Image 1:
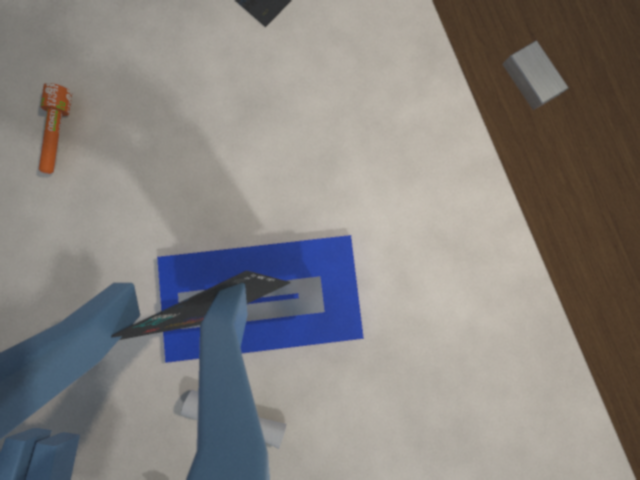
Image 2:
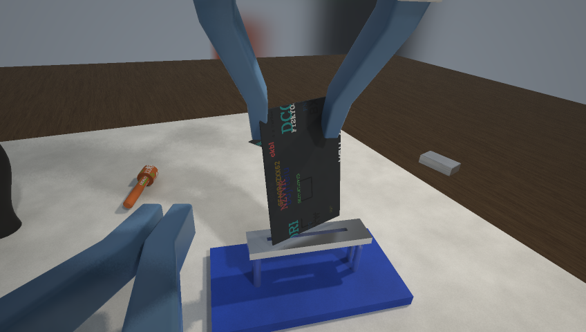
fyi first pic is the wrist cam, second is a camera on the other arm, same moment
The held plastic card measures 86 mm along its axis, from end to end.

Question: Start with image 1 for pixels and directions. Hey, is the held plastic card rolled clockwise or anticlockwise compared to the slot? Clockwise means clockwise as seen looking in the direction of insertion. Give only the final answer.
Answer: Anticlockwise
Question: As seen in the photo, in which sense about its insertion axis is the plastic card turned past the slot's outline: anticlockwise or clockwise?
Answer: anticlockwise
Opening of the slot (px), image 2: [308, 234]
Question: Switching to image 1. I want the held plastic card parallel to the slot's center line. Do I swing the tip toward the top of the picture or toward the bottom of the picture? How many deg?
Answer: Up, 5°
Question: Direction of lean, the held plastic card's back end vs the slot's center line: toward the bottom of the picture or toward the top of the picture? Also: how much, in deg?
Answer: Up, 5°
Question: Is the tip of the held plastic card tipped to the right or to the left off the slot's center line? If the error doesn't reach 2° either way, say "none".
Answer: Right
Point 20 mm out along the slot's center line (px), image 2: [311, 210]
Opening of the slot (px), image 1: [250, 301]
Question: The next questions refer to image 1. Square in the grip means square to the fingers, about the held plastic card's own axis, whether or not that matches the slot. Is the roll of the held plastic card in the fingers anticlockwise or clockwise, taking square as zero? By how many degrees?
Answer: Anticlockwise, 25°
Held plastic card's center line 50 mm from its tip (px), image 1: [214, 304]
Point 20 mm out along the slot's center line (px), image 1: [243, 304]
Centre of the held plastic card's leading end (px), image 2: [307, 229]
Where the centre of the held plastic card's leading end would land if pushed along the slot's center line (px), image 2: [307, 234]
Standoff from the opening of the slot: 4.5 mm
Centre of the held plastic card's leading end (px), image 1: [247, 303]
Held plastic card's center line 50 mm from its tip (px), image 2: [305, 161]
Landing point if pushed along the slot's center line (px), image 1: [248, 302]
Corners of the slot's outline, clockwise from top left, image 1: [201, 304], [298, 293], [298, 298], [201, 309]
